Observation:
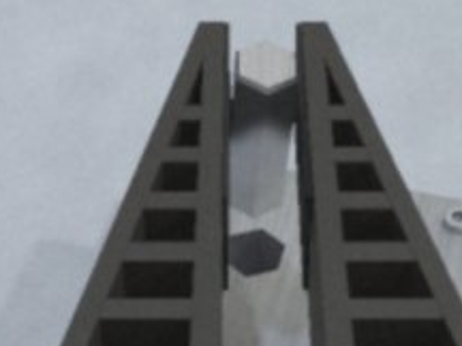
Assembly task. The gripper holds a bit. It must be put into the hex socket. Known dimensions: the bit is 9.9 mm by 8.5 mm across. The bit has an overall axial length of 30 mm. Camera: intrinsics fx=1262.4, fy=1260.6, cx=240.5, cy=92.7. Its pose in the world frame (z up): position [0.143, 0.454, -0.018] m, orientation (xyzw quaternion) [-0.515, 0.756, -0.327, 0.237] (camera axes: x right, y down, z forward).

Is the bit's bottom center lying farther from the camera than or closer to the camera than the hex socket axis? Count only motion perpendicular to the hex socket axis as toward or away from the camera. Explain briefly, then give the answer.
Bottom at [252, 193], hex socket at [254, 252]
Gap along the axis ≈ 16.3 mm
Pushed straight in, it lands at [254, 263]
Its miss has a component of 10.9 px closer to the camera
Scale that way ≈ 4.77 px/mm
Offset = 10.9 / 4.77 = 2.3 mm
So: closer
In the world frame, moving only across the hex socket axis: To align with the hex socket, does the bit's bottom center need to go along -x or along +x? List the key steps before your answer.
Move right ≈ 0.0 mm, along [-0.35, -0.94, 0.00]
Move farther from the camera ≈ 2.3 mm, along [0.94, -0.35, 0.00]
x: 0.0 × -0.35 + 2.3 × 0.94 = 2.2 mm
So: +x
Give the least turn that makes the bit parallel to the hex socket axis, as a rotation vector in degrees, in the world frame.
[-1, 9, 0]
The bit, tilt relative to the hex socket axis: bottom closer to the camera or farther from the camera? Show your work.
If it were straight, the bit would be seen about 43° from end-on
It's seen about 36° from end-on
Its upper end leans 43 - 36 = 7° closer to the camera, so its bottom points farther from the camera
So: farther
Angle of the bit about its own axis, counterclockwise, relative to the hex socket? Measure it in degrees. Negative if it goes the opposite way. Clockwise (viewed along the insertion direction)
15
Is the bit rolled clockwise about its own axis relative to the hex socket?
no
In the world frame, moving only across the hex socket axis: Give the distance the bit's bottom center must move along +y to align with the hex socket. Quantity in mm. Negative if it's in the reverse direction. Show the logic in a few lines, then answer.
Move right ≈ 0.0 mm, along [-0.35, -0.94, 0.00]
Move farther from the camera ≈ 2.3 mm, along [0.94, -0.35, 0.00]
y: 0.0 × -0.94 + 2.3 × -0.35 = -0.8 mm
So: -0.8
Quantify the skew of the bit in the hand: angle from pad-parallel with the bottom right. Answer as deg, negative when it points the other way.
-3
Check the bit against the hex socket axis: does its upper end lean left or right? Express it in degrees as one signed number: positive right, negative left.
4
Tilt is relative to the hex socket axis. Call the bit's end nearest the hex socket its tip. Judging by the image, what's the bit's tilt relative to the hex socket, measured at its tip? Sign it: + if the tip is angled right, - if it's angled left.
-4°
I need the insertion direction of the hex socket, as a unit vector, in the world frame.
[0.00, 0.00, -1.00]
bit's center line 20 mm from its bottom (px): [262, 111]
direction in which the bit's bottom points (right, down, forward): [-0.06, 0.64, 0.77]
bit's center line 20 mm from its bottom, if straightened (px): [250, 97]
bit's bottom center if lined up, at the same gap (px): [252, 183]
